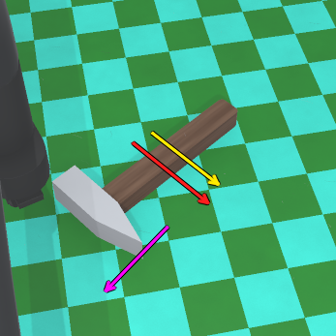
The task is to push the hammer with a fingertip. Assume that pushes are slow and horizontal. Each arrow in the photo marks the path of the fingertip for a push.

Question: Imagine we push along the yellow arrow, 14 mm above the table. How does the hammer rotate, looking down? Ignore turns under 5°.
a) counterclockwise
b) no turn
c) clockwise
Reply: c

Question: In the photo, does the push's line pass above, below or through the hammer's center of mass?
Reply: Above it

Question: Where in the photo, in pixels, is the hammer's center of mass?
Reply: (102, 203)

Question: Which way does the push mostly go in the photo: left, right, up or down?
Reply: right

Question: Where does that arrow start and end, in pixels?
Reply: From (152, 133) to (217, 183)
